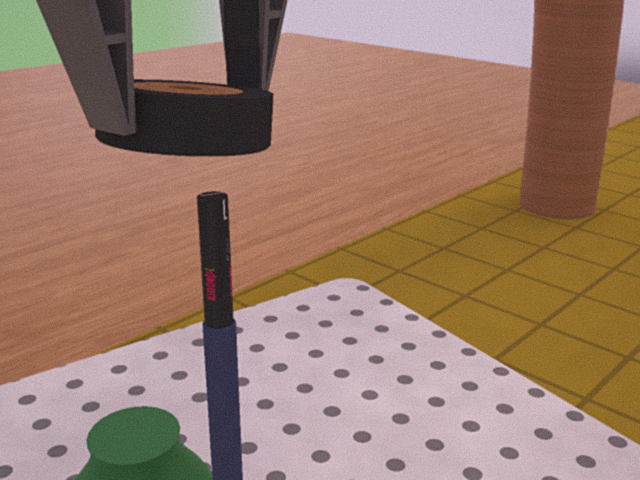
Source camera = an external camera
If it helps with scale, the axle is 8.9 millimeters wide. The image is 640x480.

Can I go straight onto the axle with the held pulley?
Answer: No. Swing the held pulley's back end 5° left and 7° closer to the camera, pivoting on its bottom. Shift the held pulley 0.68 cm right and 0.63 cm closer to the camera. Then guide it straight on.
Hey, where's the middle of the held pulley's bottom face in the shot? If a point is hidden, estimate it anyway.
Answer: (185, 141)
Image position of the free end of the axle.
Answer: (212, 196)
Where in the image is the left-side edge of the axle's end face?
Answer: (196, 197)
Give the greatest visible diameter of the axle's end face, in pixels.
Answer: 31 px
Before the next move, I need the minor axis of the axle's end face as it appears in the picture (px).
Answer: 11 px
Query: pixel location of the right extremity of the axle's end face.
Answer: (228, 195)
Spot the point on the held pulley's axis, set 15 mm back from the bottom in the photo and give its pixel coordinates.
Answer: (186, 88)
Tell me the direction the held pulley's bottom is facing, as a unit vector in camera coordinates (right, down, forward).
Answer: [-0.08, 0.96, 0.28]
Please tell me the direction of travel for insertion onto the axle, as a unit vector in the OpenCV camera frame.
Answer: [-0.01, 0.92, 0.40]
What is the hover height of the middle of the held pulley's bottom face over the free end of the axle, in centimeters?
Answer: 1.46 cm
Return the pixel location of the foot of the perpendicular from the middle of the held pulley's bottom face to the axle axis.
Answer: (209, 146)
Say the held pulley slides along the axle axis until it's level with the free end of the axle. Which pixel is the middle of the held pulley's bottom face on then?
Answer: (188, 190)
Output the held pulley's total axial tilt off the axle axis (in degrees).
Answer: 8°
